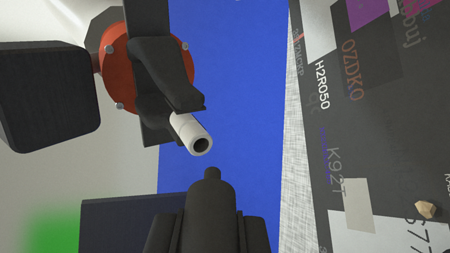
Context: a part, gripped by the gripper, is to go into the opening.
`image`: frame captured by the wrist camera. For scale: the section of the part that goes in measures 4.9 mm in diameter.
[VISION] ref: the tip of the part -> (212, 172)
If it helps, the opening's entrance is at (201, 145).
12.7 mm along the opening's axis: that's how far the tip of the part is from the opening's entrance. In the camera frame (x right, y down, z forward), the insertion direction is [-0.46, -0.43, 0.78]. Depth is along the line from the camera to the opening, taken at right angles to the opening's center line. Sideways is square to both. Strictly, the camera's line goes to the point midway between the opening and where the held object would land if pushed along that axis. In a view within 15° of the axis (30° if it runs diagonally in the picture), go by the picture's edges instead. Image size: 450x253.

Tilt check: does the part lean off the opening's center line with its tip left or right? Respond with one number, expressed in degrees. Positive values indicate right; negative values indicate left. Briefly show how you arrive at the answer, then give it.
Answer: Tip at (212, 172)
20 mm back along its center line: (209, 236)
If it were straight, that would be at (249, 222)
The difference has a component of 40.5 px left
At about 4.51 px/mm, that's 40.5 / 4.51 = 9.0 mm
Its back end leans asin(9.0 / 20) = 27° that way, so its tip points right
Answer: +27
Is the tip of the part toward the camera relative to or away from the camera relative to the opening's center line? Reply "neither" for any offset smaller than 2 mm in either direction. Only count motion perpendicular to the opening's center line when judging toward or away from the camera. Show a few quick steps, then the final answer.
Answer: Tip at (212, 172), opening at (201, 145)
Gap along the axis ≈ 12.7 mm
Pushed straight in, it lands at (196, 150)
Its miss has a component of 1.3 px away from the camera
Scale that way ≈ 2.32 px/mm
Offset = 1.3 / 2.32 = 0.6 mm
Answer: neither
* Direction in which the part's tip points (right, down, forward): [0.00, -0.57, 0.82]
